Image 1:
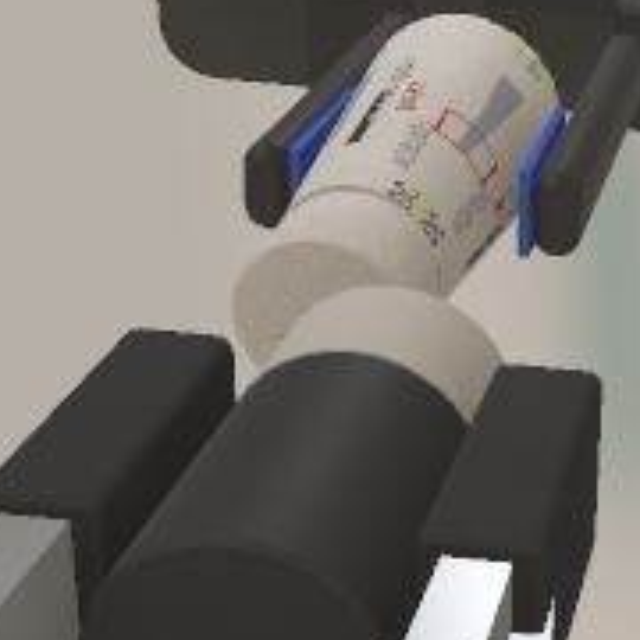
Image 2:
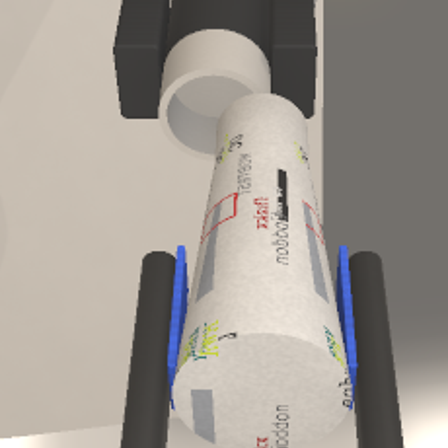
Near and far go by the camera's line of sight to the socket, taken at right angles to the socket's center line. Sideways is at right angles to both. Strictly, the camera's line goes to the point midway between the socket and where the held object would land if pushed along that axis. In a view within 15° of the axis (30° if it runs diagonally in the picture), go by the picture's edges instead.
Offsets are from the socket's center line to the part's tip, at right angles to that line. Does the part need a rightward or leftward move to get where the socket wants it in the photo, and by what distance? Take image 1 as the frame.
Rightward, 9 mm

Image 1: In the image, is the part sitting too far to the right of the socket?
No
